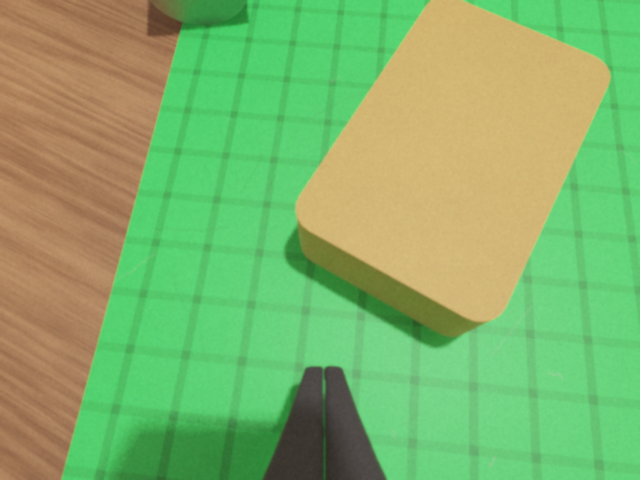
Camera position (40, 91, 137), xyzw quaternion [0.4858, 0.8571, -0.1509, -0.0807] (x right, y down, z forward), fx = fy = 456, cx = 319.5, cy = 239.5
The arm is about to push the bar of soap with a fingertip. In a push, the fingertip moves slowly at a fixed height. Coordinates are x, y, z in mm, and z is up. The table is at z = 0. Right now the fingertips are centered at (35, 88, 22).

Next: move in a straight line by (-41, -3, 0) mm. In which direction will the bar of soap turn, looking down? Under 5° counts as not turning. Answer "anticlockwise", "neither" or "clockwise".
neither
